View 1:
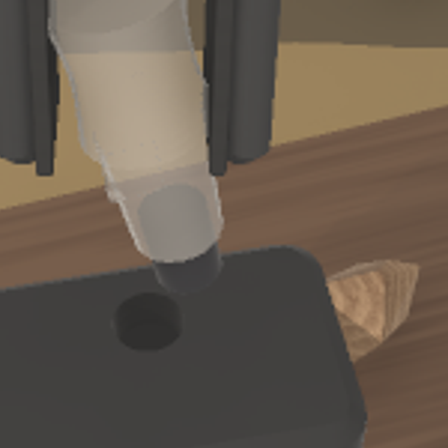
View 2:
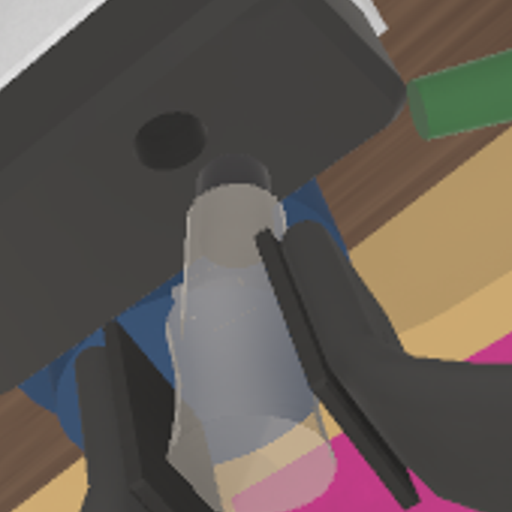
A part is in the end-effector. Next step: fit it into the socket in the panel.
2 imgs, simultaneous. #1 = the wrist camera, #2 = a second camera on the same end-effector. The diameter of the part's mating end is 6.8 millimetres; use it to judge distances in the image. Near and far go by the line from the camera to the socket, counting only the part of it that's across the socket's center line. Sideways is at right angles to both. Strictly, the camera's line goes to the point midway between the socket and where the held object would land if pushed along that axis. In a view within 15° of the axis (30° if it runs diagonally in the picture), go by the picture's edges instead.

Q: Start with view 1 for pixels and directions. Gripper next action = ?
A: Swing the part's back end 10 degrees to the right and 7 degrees nearer to the camera, pivoting on its tip. Move the part 5 mm to the left. Then guide it straight in.
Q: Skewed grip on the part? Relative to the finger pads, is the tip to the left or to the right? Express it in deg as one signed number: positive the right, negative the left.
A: 13
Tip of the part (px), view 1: (189,270)
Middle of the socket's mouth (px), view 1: (148,321)
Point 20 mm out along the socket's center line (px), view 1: (138,199)
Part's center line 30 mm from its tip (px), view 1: (121,29)
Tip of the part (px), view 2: (233,179)
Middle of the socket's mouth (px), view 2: (170,141)
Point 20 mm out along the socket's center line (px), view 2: (217,280)
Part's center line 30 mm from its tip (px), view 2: (247,424)
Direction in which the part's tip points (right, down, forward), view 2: [0.11, -0.69, 0.72]
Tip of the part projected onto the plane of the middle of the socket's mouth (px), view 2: (210,120)
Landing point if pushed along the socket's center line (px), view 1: (191,322)
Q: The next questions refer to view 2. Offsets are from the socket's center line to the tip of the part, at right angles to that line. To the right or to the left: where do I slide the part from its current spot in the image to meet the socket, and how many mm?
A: To the left, 5 mm
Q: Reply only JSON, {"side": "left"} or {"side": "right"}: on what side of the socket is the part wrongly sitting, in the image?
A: {"side": "right"}
